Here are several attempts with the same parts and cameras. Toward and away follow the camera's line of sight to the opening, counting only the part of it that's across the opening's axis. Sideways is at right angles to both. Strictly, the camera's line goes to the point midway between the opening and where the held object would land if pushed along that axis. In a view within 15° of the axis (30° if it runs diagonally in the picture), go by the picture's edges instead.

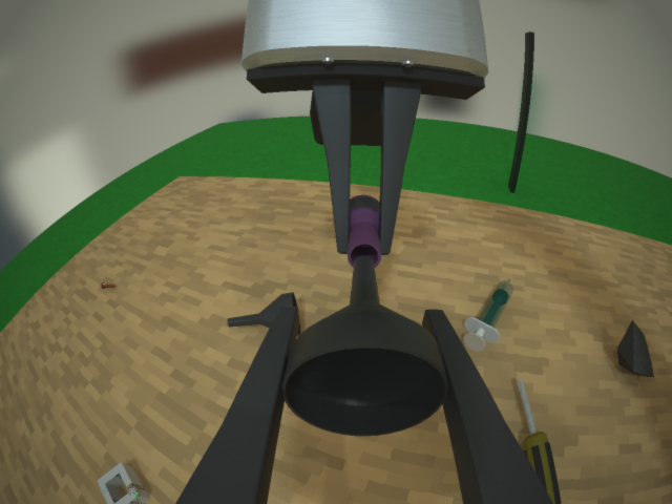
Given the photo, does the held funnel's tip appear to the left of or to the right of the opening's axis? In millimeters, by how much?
left, 0.3 mm
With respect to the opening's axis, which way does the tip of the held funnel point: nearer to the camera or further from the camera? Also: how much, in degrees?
0.0°
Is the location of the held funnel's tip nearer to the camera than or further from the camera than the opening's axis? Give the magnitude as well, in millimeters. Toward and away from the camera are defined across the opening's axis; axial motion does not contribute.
nearer, 0.5 mm
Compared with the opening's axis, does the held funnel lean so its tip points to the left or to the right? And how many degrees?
left, 0.2°
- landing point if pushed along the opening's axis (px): (363, 255)
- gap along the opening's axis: 7.3 mm

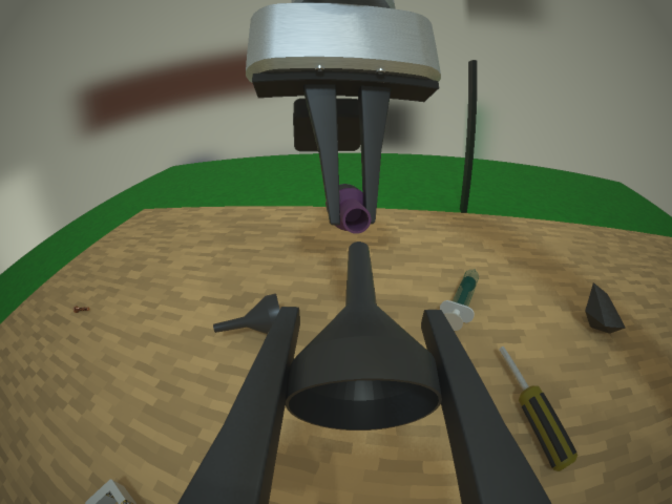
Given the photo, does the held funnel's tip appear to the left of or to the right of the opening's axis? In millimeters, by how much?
left, 6.0 mm
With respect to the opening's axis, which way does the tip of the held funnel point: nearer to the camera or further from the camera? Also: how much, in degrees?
nearer, 13.5°
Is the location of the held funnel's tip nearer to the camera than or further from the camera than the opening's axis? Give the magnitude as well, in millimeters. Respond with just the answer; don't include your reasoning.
further, 0.2 mm
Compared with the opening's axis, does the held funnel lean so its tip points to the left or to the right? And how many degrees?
right, 16.0°
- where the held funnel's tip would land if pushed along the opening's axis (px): (346, 226)
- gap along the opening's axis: 35.2 mm

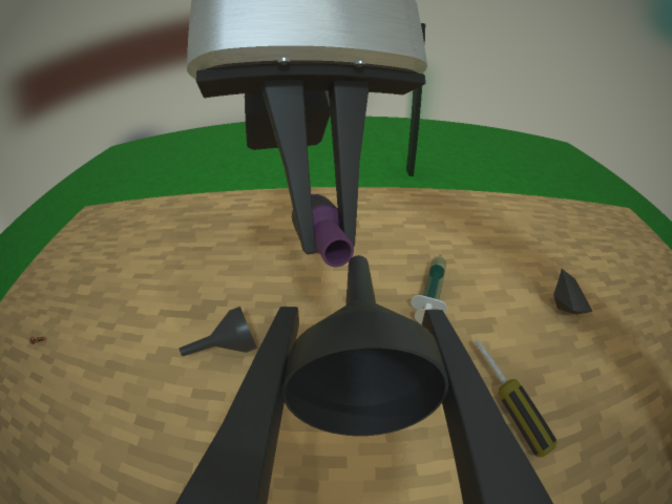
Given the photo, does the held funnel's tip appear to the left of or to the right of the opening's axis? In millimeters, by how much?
right, 4.0 mm
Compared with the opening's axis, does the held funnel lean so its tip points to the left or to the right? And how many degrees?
right, 16.1°
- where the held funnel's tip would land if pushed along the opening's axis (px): (348, 250)
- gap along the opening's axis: 12.3 mm

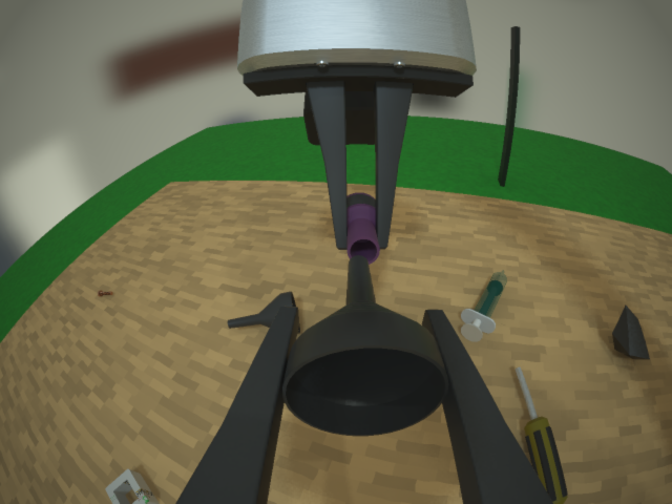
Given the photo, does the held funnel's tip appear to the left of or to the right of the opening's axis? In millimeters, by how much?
left, 2.6 mm
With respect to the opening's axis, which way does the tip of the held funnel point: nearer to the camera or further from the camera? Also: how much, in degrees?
0.0°
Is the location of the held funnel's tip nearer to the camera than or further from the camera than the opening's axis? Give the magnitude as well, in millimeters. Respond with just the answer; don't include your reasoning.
nearer, 0.9 mm
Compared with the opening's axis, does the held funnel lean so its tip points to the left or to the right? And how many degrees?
0.0°
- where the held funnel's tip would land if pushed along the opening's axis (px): (357, 249)
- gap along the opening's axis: 12.4 mm

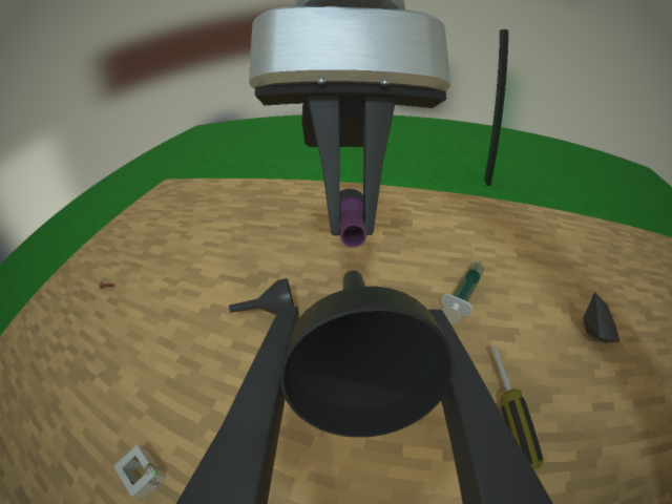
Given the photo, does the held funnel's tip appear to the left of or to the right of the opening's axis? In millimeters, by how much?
left, 2.7 mm
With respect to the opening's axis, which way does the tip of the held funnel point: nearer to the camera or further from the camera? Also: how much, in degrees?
further, 11.9°
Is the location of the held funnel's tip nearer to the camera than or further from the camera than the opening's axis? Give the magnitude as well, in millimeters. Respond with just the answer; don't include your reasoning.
nearer, 0.4 mm
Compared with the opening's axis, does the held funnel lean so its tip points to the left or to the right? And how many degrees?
left, 1.5°
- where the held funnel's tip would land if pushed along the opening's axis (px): (348, 235)
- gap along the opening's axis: 42.7 mm

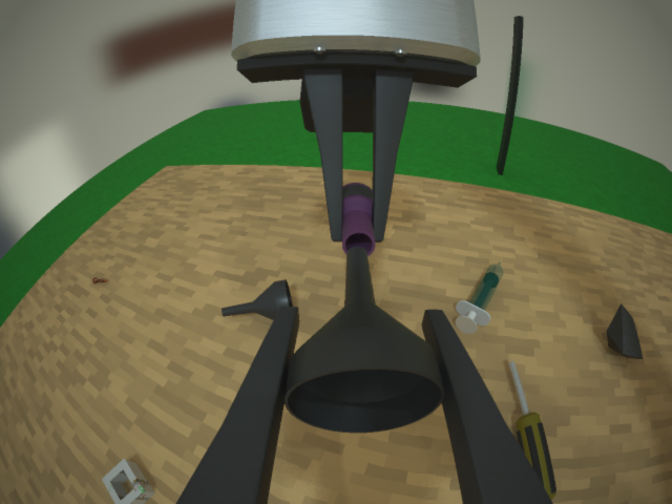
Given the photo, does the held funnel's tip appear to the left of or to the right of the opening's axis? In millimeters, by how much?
left, 1.0 mm
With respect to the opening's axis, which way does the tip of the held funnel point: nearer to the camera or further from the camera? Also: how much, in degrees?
nearer, 4.2°
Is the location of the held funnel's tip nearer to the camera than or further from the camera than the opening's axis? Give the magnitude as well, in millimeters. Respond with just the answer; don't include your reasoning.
nearer, 2.0 mm
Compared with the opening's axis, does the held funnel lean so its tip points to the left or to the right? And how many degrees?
0.0°
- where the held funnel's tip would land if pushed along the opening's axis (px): (356, 241)
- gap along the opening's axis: 11.2 mm

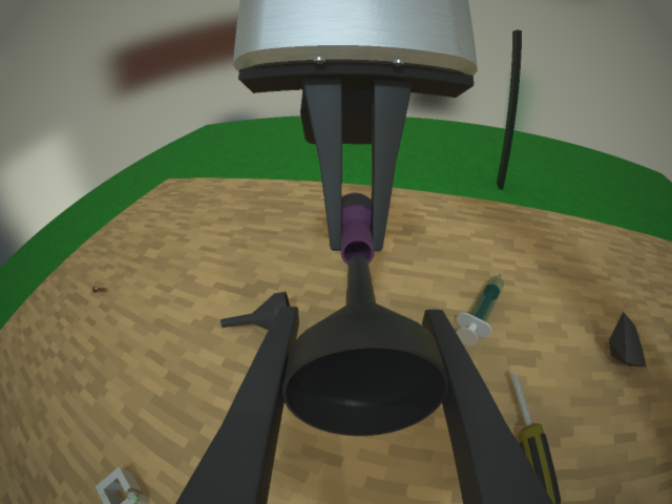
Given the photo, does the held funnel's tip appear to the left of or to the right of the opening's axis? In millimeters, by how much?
0.0 mm
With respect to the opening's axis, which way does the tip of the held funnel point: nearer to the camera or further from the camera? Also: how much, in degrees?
0.0°
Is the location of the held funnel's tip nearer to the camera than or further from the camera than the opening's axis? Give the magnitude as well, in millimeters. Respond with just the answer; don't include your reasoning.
0.0 mm
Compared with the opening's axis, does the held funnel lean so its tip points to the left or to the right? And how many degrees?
0.0°
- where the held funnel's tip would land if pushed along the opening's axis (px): (357, 253)
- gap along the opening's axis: 9.3 mm
